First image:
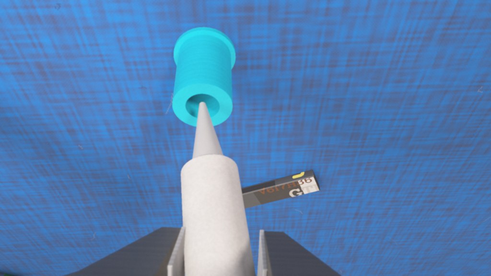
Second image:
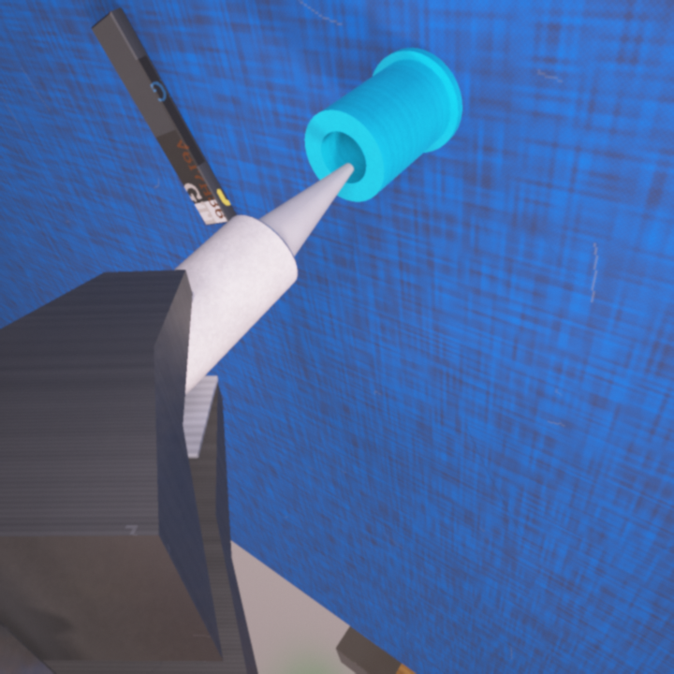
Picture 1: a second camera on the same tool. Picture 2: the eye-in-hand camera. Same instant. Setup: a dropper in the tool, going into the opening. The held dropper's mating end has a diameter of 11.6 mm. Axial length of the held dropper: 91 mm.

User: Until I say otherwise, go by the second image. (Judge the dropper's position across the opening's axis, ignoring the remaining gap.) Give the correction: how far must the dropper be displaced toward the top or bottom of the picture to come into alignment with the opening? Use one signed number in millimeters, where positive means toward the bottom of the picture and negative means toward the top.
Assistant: -2.6 mm
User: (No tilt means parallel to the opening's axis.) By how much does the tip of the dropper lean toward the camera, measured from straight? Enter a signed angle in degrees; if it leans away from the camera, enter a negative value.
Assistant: 4°
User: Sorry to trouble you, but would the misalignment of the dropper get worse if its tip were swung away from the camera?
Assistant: No
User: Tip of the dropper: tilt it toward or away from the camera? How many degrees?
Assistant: Away, 4°
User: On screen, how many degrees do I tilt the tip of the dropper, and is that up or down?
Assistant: 4°, down
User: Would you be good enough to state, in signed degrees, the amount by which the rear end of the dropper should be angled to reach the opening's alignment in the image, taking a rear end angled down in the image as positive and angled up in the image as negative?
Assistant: -4°
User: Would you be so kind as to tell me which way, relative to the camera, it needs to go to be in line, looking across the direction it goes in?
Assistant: Away from the camera
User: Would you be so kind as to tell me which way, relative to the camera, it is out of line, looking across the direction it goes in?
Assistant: Toward the camera
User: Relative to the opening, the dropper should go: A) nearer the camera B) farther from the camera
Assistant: B
